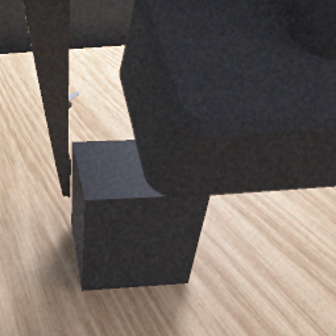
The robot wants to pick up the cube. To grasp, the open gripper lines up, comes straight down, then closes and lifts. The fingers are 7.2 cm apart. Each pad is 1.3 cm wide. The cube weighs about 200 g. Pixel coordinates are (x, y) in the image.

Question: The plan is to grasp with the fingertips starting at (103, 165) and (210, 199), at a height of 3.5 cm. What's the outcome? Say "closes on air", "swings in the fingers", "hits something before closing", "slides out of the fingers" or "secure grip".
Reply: slides out of the fingers
